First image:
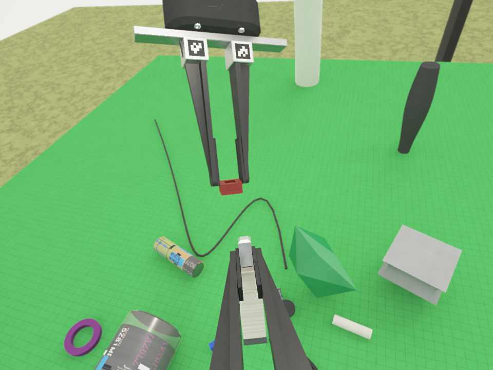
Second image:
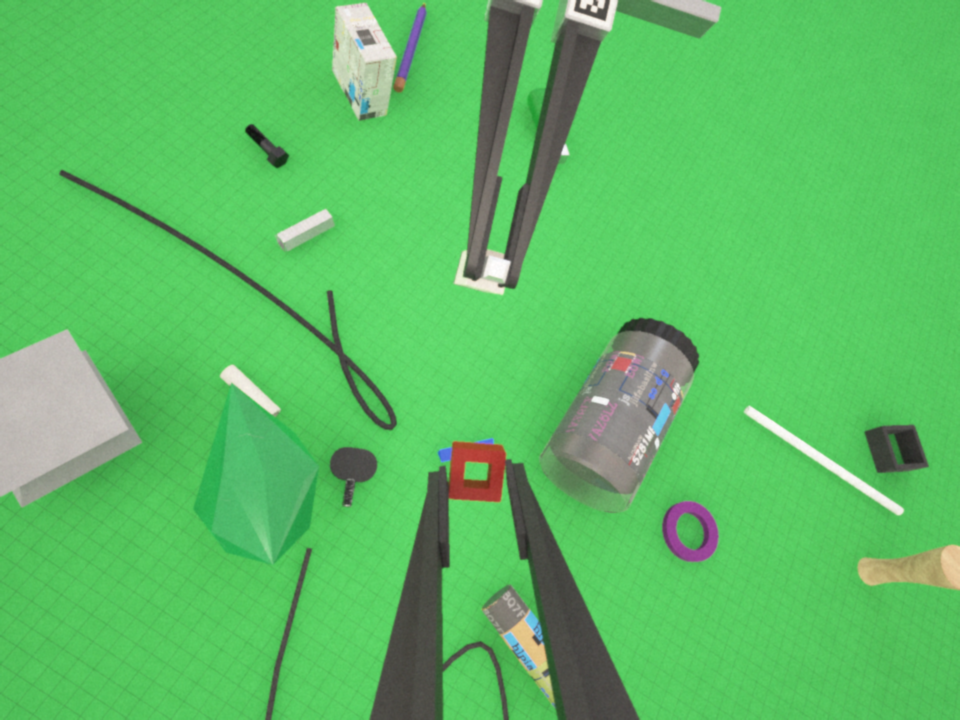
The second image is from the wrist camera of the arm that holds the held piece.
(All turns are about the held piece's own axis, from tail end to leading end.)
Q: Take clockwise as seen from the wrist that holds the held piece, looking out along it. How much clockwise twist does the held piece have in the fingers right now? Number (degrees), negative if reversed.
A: 11

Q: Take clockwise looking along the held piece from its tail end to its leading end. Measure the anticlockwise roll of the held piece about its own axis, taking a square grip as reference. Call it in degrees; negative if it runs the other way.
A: -11

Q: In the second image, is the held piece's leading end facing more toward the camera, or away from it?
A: away

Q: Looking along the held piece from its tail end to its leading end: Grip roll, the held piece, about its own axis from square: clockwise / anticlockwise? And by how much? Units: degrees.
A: 11° clockwise

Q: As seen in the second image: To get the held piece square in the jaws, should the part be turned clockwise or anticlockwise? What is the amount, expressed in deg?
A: 11° anticlockwise
